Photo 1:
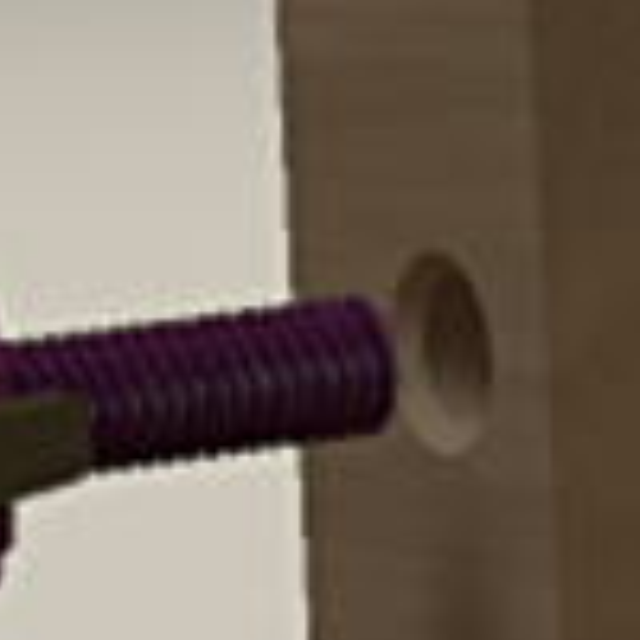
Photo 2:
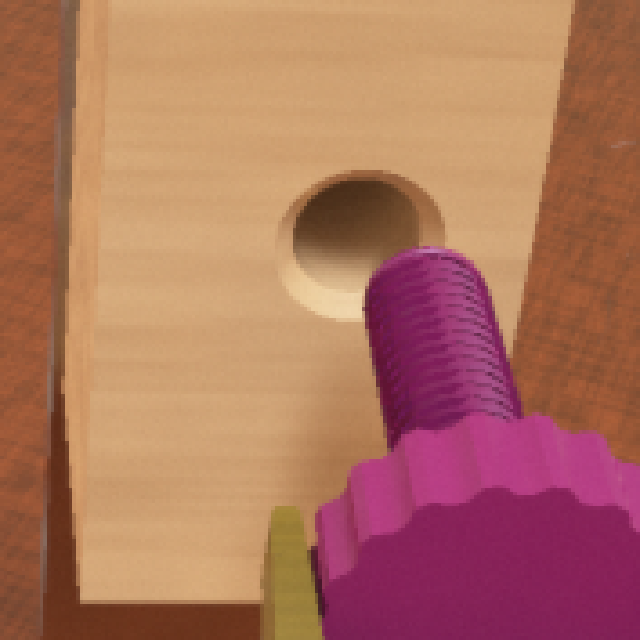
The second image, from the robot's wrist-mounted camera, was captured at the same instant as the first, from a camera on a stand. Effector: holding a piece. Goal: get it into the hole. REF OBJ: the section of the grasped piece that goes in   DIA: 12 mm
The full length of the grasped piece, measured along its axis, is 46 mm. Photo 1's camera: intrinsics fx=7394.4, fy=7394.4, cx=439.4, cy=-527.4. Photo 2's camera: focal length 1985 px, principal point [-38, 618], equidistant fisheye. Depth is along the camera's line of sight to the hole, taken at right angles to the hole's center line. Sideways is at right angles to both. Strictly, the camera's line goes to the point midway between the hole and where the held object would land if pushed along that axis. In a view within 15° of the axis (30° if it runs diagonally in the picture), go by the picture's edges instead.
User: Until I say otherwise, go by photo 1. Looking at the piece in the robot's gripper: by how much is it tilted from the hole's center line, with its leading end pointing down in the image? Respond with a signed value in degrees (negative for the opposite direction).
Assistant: -1.4
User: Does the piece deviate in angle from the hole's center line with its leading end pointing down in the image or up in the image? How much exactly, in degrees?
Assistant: Up, 1.4°
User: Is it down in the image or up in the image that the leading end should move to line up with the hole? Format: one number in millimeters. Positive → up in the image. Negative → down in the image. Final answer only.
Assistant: 0.4
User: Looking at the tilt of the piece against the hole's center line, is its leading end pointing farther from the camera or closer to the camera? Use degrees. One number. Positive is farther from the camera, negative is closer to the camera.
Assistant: -3.5
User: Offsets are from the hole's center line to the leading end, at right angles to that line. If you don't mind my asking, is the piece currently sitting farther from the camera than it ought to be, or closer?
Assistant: closer
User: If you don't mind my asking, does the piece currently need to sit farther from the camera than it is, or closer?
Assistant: farther
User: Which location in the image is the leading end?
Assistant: [368, 364]
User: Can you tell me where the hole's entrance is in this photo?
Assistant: [440, 352]
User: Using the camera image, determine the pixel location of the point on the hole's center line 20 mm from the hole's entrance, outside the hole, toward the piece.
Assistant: [227, 375]
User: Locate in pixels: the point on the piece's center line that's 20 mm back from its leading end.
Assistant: [145, 395]
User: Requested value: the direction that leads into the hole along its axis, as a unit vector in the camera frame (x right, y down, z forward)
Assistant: [0.86, -0.03, 0.51]
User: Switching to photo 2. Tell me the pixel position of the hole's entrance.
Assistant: [360, 246]
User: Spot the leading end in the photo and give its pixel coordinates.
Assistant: [424, 297]
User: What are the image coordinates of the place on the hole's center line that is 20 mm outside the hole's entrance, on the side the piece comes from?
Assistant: [398, 361]
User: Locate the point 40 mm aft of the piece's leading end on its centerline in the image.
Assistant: [489, 585]
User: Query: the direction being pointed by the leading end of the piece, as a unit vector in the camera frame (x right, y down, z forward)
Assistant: [0.06, -0.67, 0.74]
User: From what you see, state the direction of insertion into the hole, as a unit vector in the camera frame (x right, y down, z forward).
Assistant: [0.00, -0.65, 0.76]
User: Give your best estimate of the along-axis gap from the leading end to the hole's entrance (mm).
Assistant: 9.4 mm
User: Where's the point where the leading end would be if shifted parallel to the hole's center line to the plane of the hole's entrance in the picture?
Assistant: [406, 246]
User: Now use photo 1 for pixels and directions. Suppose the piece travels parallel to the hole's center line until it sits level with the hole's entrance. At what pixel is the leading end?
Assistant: [467, 353]
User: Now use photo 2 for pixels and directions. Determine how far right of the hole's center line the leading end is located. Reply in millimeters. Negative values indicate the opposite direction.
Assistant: 4.1
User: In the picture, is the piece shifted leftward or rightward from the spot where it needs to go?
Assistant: It's shifted rightward.
